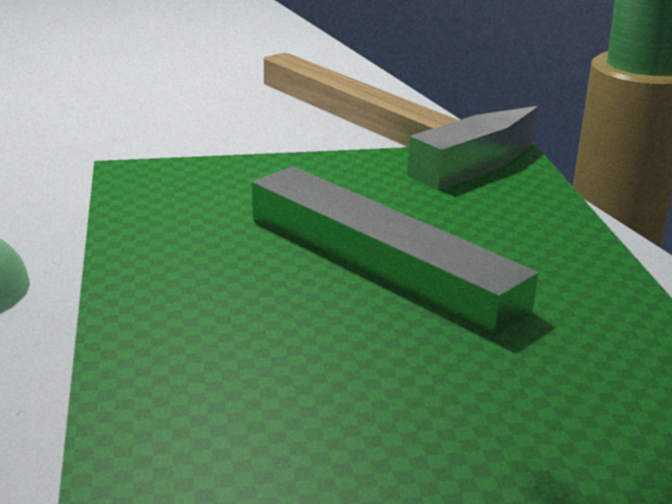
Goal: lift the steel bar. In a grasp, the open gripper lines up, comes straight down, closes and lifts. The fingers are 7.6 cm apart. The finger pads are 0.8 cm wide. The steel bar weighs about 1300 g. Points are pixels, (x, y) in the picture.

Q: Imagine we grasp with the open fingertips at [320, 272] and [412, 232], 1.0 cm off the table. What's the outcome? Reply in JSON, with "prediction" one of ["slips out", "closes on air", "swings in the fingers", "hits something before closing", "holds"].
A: {"prediction": "holds"}
